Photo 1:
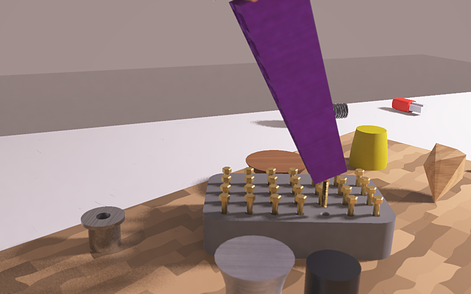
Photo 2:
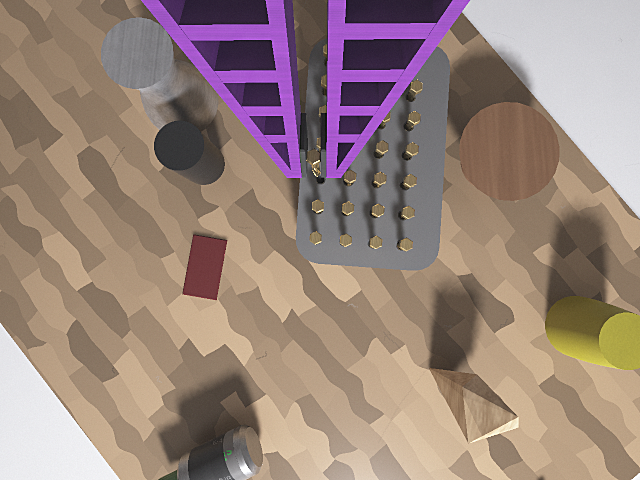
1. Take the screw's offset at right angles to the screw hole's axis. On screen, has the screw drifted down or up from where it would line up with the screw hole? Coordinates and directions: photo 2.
Up
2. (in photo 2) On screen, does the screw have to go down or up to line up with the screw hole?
Down
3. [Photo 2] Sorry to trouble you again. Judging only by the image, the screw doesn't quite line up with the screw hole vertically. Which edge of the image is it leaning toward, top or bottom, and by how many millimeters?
Top, 1.5 mm
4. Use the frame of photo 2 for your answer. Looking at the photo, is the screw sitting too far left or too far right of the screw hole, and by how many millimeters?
Too far left, 1.4 mm
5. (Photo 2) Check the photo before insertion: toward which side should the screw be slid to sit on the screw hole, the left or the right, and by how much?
The right, 1.4 mm
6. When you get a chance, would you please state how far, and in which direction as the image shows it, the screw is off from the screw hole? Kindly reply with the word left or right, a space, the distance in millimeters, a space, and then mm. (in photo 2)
left 1.4 mm
